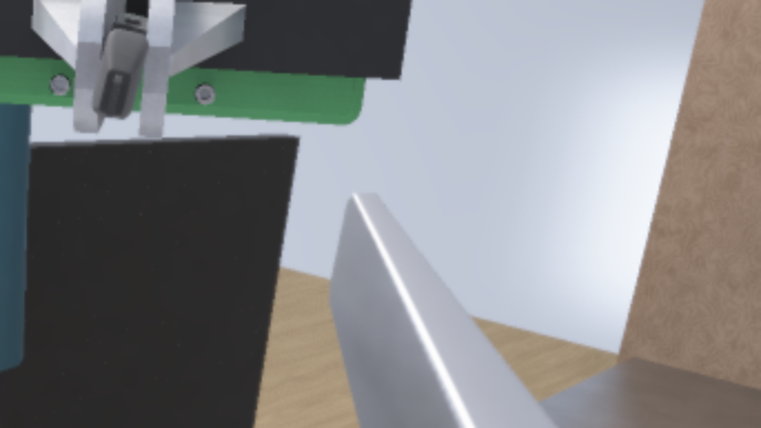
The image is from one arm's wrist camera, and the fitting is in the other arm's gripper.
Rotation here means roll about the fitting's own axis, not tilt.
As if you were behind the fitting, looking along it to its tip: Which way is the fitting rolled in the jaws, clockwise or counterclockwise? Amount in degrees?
10° counterclockwise
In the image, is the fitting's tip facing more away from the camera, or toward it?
toward
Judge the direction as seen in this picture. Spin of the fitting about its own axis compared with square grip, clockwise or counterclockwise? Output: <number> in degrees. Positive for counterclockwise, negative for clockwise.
-10
